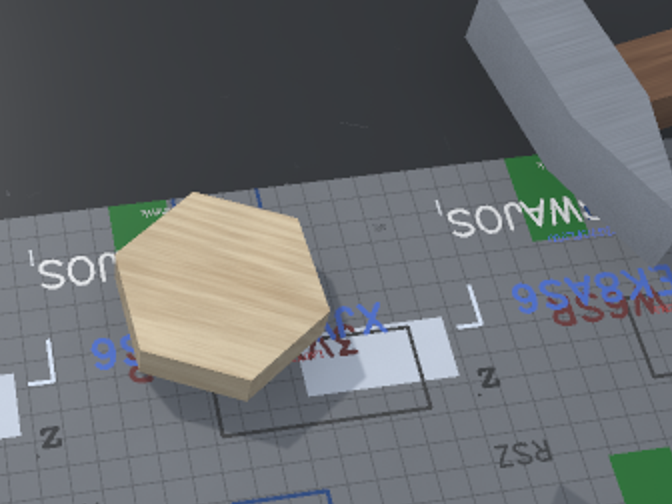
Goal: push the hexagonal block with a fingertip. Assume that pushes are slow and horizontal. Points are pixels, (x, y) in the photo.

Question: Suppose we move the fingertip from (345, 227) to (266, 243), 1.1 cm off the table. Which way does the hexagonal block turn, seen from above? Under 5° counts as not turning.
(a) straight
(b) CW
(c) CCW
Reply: c
